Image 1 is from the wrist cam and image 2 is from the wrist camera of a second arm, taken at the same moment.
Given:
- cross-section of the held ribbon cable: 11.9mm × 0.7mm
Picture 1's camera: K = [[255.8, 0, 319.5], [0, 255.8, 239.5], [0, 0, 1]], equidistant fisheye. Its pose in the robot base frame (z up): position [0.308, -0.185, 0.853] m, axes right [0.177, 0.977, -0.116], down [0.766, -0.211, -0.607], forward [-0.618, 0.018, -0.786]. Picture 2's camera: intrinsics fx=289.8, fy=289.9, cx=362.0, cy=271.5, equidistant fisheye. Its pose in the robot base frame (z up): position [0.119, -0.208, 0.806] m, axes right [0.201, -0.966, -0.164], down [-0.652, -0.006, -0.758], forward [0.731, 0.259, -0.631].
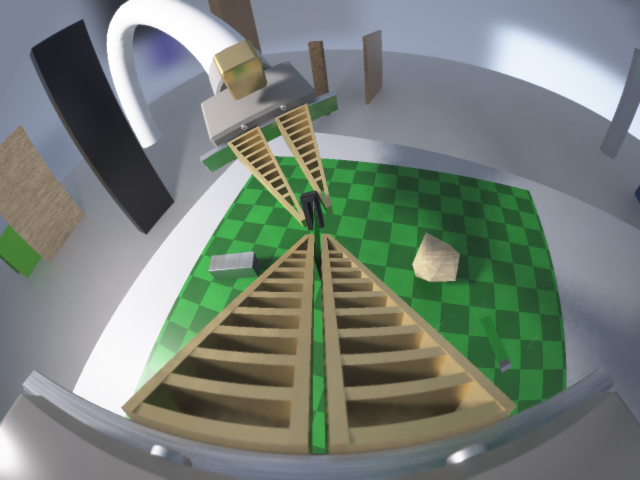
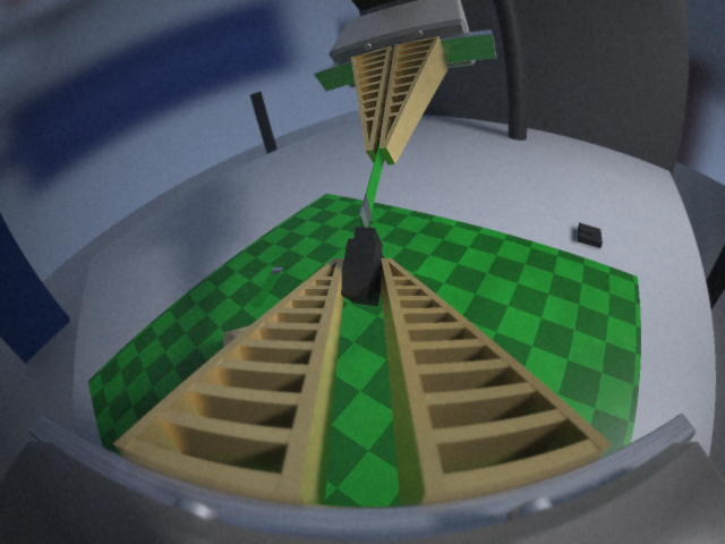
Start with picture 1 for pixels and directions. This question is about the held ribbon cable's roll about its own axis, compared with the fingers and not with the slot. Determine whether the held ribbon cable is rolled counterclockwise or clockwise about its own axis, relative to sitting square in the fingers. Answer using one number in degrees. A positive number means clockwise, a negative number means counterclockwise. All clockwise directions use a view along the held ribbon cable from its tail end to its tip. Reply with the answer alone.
-13
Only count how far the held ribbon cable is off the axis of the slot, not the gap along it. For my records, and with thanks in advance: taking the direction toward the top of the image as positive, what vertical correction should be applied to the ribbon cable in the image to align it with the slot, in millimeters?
-2 mm
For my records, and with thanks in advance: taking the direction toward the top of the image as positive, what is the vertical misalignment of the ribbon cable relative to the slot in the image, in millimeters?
+2 mm
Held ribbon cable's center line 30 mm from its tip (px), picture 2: x=377, y=169
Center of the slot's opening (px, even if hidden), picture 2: x=370, y=236
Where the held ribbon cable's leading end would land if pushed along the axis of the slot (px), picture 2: x=361, y=234
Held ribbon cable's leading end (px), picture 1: x=316, y=211
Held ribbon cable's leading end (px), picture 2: x=363, y=225
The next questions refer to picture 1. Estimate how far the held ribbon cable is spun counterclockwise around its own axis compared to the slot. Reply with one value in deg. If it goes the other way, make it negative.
0
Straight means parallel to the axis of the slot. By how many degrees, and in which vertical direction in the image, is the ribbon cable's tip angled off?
12° up
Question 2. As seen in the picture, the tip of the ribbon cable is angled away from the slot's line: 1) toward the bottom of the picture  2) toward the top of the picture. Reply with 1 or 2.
2
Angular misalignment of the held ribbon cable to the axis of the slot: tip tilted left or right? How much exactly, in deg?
Left, 2°
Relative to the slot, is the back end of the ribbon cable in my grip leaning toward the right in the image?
Yes
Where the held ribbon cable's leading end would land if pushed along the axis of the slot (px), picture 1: x=316, y=210
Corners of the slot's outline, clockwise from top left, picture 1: x=307, y=203, x=310, y=202, x=316, y=224, x=312, y=225
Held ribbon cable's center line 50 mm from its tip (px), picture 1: x=318, y=262
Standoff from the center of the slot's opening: 4 mm
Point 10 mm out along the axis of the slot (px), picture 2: x=374, y=212
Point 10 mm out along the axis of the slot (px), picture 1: x=310, y=217
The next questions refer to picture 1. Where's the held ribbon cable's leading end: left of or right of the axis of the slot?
Right
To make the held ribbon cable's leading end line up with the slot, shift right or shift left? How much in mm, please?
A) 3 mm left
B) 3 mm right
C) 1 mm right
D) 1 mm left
A
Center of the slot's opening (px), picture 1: x=311, y=214
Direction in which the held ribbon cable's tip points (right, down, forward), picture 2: [-0.21, 0.89, -0.40]
